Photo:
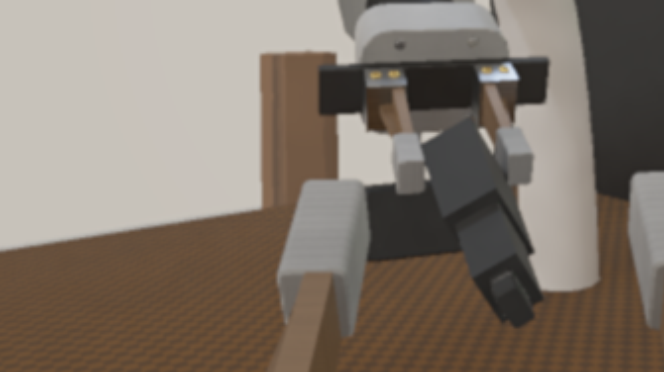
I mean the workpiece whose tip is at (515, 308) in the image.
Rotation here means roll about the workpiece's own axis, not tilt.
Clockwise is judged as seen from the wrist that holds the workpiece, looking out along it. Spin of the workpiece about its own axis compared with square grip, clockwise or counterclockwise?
Clockwise
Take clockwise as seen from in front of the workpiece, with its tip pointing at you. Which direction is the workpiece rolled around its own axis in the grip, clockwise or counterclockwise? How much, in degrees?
Counterclockwise, 29.9 degrees
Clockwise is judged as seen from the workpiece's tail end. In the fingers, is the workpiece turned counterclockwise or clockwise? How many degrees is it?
Clockwise, 29.9 degrees
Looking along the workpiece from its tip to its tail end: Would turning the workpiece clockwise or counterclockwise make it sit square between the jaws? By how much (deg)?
Clockwise, 29.9 degrees
